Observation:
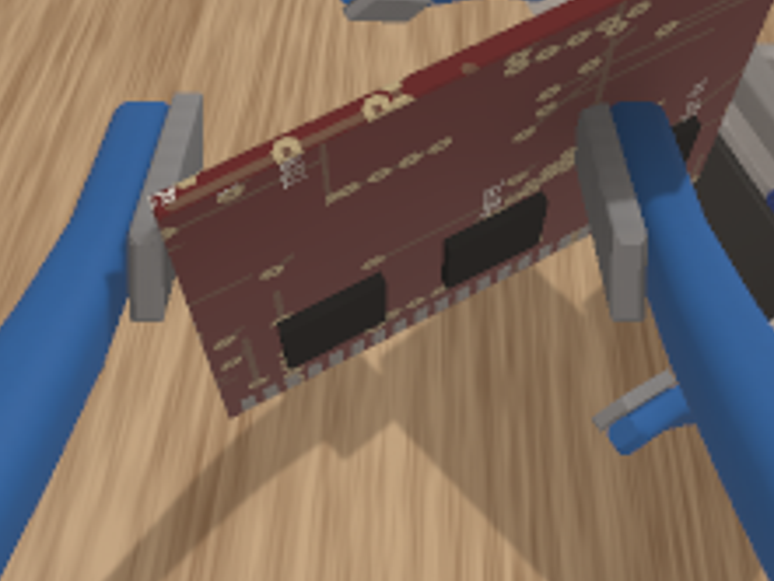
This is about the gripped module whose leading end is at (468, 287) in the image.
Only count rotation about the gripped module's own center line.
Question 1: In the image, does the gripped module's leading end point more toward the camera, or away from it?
away
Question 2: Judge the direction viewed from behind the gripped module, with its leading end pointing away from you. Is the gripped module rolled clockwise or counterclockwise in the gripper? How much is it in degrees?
counterclockwise, 26°
